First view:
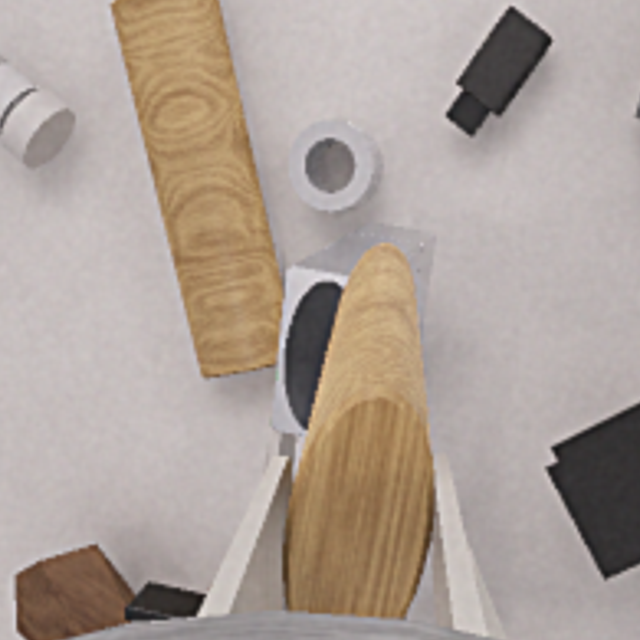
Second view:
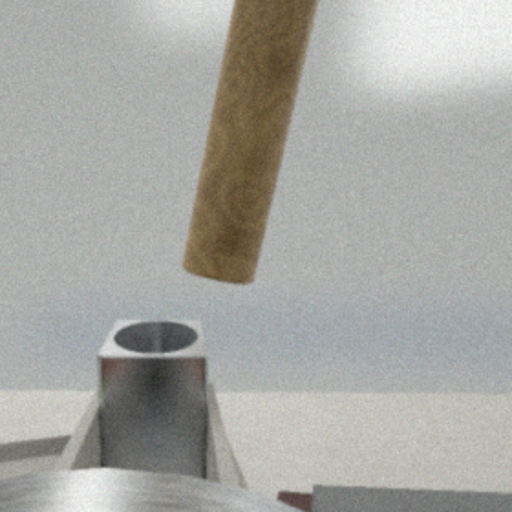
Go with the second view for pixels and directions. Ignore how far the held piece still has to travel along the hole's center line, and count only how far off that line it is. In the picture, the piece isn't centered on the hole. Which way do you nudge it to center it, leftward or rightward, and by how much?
Leftward, 16 mm
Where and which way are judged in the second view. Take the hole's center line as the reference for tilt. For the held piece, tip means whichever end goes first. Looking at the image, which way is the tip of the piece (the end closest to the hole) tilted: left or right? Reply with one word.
left
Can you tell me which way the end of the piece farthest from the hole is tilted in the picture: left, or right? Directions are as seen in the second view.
Right
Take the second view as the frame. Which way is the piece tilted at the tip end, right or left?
Left
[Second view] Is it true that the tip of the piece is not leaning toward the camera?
No
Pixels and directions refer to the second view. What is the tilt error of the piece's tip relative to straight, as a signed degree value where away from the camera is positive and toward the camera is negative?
-2°
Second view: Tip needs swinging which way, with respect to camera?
Away from the camera.
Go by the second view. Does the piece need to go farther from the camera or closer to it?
Closer to the camera, by 15 mm.
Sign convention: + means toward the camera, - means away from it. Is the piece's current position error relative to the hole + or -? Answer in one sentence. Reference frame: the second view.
The error is -.
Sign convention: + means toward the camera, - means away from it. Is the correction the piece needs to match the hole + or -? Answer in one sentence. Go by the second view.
The correction is +.
